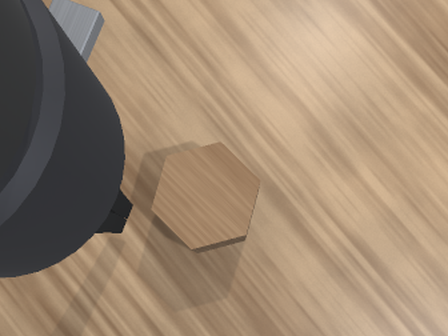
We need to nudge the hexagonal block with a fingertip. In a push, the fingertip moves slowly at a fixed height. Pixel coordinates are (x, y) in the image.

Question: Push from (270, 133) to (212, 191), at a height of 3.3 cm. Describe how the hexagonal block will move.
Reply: It slides along with almost no turn.
